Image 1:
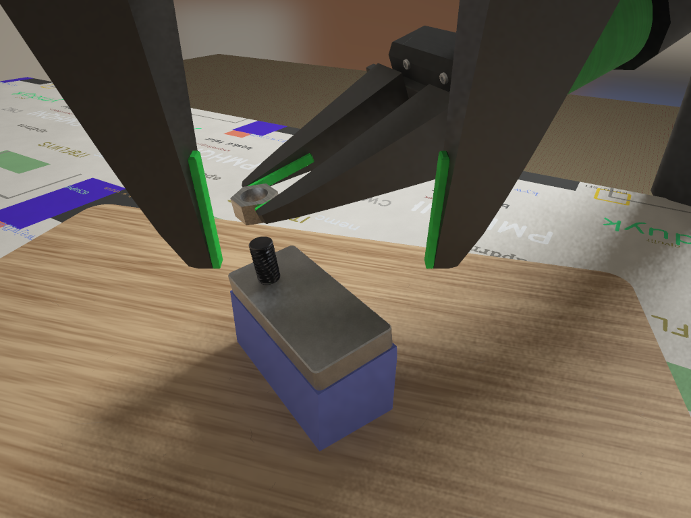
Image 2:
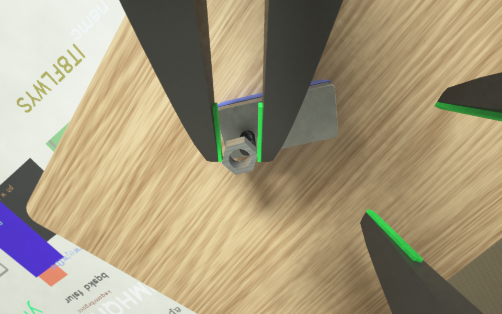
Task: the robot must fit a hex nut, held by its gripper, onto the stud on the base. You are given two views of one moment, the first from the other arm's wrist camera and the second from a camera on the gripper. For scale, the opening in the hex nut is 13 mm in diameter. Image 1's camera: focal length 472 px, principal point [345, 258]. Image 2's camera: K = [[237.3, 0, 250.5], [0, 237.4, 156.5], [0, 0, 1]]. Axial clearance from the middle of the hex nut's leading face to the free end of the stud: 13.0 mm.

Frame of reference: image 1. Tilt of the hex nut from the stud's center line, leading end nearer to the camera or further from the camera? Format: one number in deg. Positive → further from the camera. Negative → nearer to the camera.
2
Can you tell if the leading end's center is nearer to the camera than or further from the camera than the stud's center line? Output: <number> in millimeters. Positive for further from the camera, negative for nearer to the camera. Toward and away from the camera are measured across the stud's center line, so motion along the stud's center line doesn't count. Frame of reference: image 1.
5
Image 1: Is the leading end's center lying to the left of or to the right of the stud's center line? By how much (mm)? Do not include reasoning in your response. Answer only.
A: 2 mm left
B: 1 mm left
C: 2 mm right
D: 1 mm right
C
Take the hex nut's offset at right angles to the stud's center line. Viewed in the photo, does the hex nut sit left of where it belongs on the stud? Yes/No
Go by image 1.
No
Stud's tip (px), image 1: [260, 242]
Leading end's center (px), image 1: [258, 213]
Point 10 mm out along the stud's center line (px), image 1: [256, 224]
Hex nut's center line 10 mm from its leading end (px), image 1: [254, 195]
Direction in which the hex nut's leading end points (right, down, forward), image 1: [0.10, 0.79, 0.60]
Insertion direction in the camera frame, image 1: [0.10, 0.81, 0.58]
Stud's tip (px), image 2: [247, 148]
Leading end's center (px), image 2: [239, 152]
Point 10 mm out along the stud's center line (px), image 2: [247, 154]
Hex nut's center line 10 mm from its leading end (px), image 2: [239, 159]
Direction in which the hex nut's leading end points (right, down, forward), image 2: [-0.04, -0.43, 0.90]
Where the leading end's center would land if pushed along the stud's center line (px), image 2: [240, 144]
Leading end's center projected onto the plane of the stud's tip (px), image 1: [263, 236]
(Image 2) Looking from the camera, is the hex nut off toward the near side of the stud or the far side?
Near side
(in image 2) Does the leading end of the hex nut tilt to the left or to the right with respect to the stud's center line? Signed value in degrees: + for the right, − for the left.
-2
